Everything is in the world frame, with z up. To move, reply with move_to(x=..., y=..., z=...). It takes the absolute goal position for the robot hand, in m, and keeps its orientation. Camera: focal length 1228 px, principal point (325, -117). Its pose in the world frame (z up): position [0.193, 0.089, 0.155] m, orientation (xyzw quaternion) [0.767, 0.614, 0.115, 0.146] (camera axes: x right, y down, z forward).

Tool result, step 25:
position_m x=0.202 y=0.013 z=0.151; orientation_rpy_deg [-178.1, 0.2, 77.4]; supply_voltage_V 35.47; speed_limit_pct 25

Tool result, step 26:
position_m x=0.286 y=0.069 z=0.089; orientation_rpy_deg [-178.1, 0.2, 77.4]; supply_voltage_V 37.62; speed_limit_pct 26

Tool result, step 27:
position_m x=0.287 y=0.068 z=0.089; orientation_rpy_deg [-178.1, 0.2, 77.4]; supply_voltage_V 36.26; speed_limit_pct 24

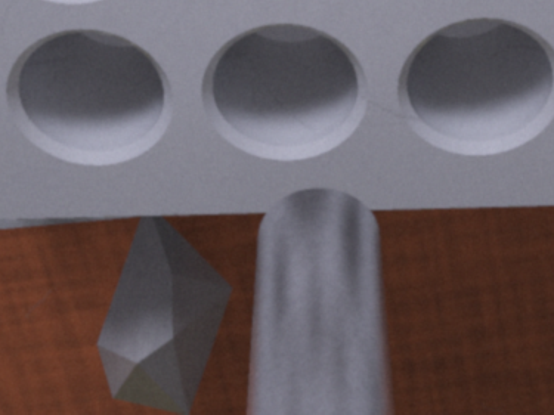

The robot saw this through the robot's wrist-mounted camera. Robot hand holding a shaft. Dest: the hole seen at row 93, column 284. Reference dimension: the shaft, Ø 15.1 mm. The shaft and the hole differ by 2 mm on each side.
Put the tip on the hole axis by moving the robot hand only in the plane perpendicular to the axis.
move_to(x=0.275, y=0.066, z=0.090)

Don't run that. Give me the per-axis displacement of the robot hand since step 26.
x=0.001 y=-0.001 z=0.000
